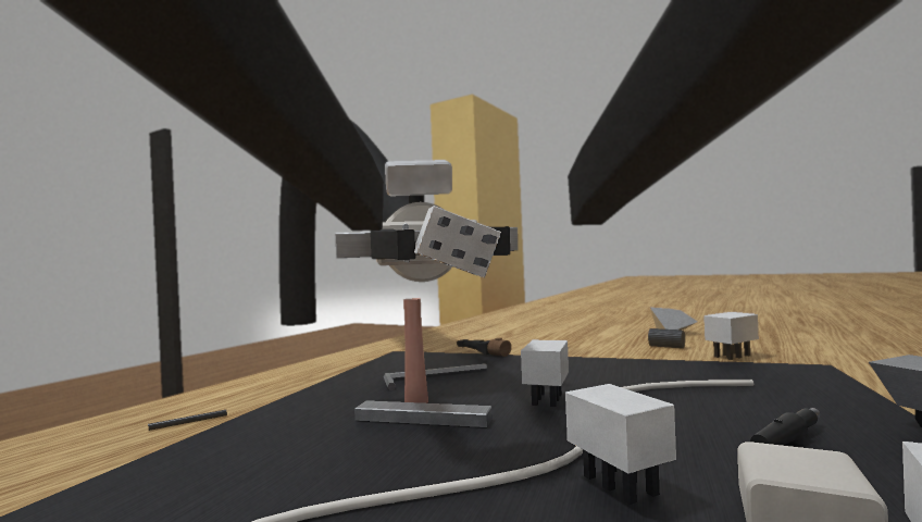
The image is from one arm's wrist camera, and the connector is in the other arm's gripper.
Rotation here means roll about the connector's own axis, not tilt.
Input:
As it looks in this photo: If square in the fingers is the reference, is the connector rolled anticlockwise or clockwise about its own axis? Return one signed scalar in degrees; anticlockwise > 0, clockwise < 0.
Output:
-23
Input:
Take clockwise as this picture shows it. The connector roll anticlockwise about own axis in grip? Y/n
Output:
no
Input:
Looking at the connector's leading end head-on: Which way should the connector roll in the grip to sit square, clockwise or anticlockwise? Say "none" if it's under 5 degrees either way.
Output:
anticlockwise
